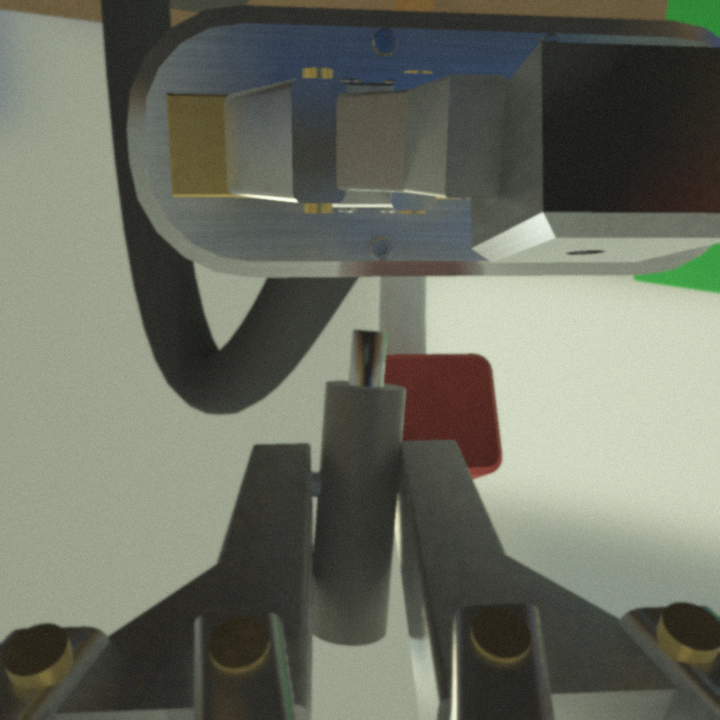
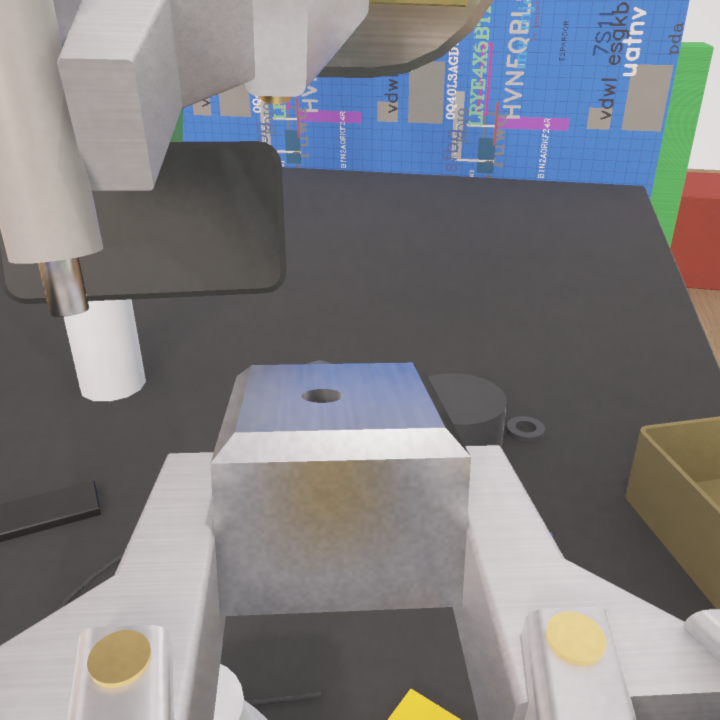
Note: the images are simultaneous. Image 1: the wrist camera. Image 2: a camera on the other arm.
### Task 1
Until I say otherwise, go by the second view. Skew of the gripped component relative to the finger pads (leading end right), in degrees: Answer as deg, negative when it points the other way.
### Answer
+5
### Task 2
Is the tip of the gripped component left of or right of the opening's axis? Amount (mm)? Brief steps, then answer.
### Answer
Leading end at [70, 312], opening at [322, 395]
Gap along the axis ≈ 9.1 mm
Pushed straight in, it lands at [79, 392]
Its miss has a component of 241.8 px left
Scale that way ≈ 9.3 px/mm
Offset = 241.8 / 9.3 = 26.0 mm
So: 26.0 mm left
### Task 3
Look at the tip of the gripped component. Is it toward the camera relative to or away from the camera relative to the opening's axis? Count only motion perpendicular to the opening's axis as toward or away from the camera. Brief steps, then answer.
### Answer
The second view: leading end at [70, 312], opening at [322, 395]
The first view: leading end at [369, 330], opening at [585, 252]
Let g be the gap along the axis, d the offset away from the second view's camera, and s the offset to the right in the second view
s ≈ -26.0 mm
In the second view it looks 9.3 mm out along the axis: 0.94 g + 0.33 d + 0.06 s = 9.3
In the first view it looks 7.4 mm out along the axis: 0.99 g - 0.11 d + 0.03 s = 7.4
Solving: g = 9.1 mm, d = 7.1 mm
So: Away
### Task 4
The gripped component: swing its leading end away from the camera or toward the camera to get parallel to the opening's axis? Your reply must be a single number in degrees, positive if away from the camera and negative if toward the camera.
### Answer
-1
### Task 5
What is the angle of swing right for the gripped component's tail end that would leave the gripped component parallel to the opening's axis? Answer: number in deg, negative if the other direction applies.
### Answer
+5
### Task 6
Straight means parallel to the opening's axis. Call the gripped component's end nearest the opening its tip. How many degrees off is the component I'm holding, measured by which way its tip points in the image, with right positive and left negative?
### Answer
5°
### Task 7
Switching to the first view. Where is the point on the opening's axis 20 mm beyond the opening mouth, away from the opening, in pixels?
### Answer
[586, 417]
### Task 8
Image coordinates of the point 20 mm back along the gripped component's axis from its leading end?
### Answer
[356, 503]
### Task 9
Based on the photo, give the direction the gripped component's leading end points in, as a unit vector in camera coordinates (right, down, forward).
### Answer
[0.07, -1.00, -0.06]
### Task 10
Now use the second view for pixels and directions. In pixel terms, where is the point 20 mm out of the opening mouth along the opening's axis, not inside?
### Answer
[320, 209]
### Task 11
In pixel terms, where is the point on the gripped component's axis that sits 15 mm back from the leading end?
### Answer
[37, 166]
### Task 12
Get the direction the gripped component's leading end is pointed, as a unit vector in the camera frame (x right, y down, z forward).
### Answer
[0.08, 0.94, 0.34]
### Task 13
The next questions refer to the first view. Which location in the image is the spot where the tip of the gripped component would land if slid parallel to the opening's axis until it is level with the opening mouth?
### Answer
[368, 250]
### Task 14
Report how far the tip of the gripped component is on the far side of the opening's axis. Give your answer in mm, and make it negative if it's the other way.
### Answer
-10.0
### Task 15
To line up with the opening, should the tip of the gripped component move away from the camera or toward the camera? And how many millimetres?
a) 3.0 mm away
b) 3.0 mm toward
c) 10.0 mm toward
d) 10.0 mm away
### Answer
d
